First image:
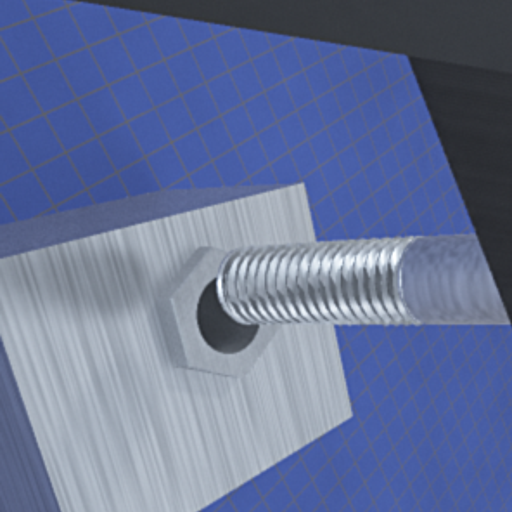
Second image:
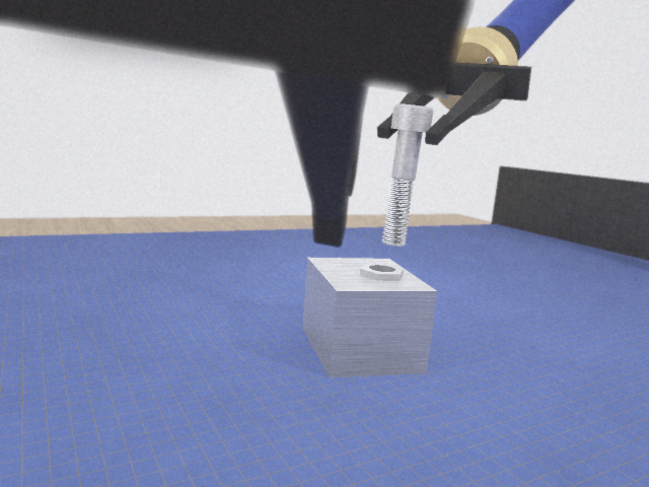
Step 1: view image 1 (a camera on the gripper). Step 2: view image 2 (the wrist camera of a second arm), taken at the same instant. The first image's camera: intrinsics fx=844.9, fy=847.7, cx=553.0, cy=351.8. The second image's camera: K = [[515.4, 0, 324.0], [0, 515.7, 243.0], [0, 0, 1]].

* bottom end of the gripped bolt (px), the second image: (393, 243)
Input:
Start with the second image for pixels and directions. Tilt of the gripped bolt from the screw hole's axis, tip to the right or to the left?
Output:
left
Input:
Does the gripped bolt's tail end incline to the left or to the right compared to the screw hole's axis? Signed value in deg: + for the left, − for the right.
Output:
-2
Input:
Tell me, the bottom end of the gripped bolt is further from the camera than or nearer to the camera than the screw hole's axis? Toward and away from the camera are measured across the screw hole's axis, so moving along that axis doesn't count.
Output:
further
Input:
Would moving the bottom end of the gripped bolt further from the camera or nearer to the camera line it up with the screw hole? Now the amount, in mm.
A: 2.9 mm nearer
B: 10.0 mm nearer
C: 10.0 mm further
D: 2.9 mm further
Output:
B
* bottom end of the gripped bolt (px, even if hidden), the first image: (245, 285)
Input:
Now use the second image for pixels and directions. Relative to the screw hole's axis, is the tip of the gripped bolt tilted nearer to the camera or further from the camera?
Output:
further
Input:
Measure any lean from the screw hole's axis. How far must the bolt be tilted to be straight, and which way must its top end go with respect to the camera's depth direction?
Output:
2 degrees, top end away from the camera
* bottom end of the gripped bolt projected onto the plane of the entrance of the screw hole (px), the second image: (391, 265)
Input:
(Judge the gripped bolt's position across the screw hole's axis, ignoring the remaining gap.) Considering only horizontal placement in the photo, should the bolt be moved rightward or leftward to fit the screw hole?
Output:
It should be moved leftward.
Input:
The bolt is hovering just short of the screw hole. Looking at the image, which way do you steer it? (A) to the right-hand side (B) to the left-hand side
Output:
B
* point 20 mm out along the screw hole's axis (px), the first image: (297, 317)
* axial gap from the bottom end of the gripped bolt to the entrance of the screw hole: 15.4 mm
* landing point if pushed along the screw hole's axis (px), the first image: (193, 284)
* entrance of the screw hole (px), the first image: (230, 314)
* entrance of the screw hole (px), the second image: (382, 268)
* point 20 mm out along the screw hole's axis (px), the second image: (385, 238)
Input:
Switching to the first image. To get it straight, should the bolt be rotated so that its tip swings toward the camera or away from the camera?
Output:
Away from the camera
